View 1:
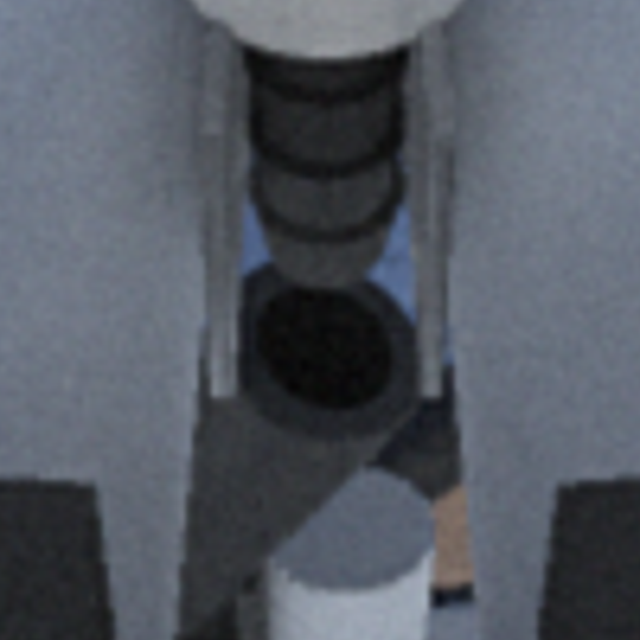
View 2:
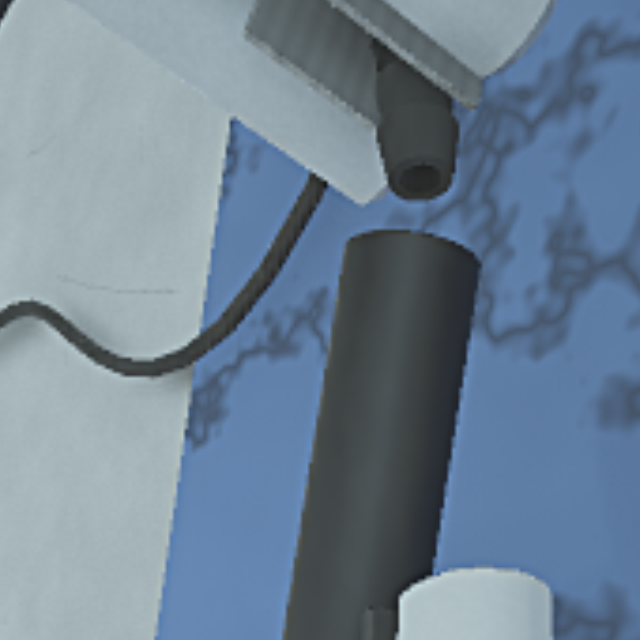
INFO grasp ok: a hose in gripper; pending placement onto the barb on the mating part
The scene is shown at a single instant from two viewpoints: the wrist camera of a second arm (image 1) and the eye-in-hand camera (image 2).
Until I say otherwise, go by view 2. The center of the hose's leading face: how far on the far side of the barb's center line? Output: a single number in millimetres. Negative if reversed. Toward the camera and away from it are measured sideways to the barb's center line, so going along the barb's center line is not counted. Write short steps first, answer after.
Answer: View 2: leading end at (412, 255), barb at (420, 179)
View 1: leading end at (325, 346), barb at (326, 239)
Let g be the gap along the axis, d the offset away from view 2's camera, and s the offset to the right in view 2
s ≈ -1.2 mm
In view 2 it looks 6.7 mm out along the axis: 0.76 g + 0.64 d = 6.7
In view 1 it looks 6.6 mm out along the axis: 0.56 g - 0.52 d - 0.65 s = 6.6
Solving: g = 9.6 mm, d = -0.9 mm
Answer: -0.9

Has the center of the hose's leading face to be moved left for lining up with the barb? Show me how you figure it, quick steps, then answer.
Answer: Leading end at (412, 255), barb at (420, 179)
Gap along the axis ≈ 9.5 mm
Pushed straight on, it lands at (407, 174)
Its miss has a component of 12.4 px left
Scale that way ≈ 10.15 px/mm
Offset = 12.4 / 10.15 = 1.2 mm
Answer: no

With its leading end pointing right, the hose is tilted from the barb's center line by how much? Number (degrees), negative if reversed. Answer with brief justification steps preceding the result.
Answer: Leading end at (412, 255)
30 mm back along its center line: (364, 564)
If it were straight, that would be at (430, 545)
The difference has a component of 71.2 px left
At about 10.99 px/mm, that's 71.2 / 10.99 = 6.5 mm
Its back end leans asin(6.5 / 30) = 13° that way, so its leading end points right
Answer: 13

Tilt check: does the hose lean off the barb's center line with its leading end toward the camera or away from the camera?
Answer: toward
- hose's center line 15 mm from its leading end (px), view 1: (243, 445)
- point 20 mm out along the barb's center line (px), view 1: (326, 404)
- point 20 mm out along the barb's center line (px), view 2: (432, 354)
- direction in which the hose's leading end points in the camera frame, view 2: [0.16, -0.99, 0.02]
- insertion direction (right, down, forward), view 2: [-0.03, -0.94, 0.33]
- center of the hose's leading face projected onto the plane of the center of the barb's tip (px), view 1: (325, 262)
